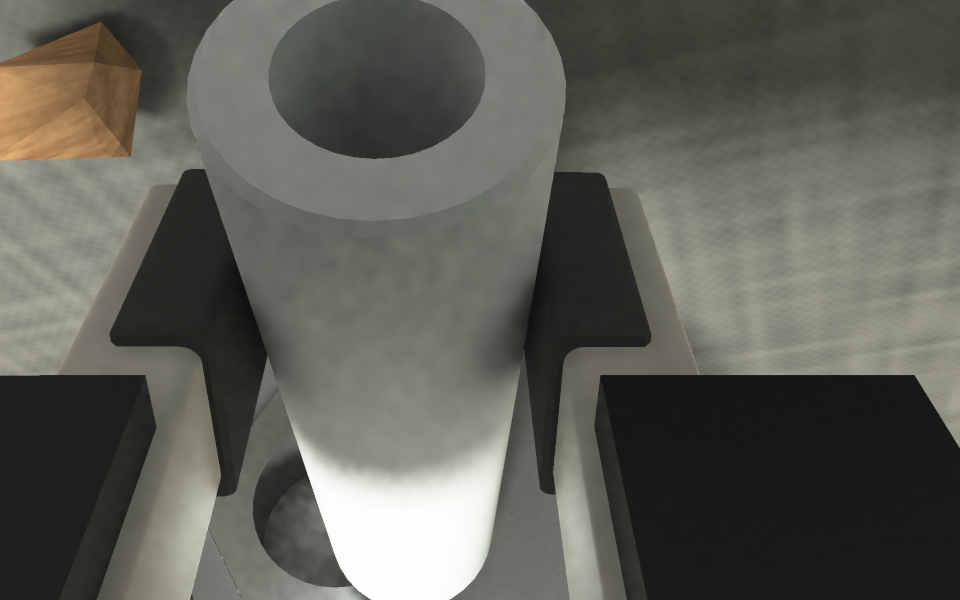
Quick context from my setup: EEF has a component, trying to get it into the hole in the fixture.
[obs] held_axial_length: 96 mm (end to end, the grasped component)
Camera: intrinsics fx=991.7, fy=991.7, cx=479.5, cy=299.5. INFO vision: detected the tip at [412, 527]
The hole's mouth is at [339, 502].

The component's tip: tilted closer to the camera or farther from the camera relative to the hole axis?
Farther
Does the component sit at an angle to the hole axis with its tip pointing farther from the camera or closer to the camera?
Farther
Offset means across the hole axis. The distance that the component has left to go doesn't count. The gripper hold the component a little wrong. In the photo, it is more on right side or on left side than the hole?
Right side
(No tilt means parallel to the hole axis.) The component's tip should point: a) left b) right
a
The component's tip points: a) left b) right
b
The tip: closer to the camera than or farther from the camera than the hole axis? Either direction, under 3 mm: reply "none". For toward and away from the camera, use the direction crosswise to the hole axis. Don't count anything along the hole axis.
Closer
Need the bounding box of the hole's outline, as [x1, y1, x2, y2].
[252, 425, 423, 586]
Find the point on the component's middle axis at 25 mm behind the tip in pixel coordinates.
[407, 468]
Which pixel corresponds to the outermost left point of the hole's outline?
[253, 502]
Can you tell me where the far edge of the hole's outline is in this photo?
[341, 424]
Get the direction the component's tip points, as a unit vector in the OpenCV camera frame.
[-0.04, 0.49, 0.87]
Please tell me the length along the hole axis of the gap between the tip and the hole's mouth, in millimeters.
2
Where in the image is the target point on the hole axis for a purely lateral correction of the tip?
[338, 496]
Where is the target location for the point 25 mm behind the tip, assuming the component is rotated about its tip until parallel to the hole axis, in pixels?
[419, 461]
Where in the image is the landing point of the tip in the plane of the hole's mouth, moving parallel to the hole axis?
[411, 532]
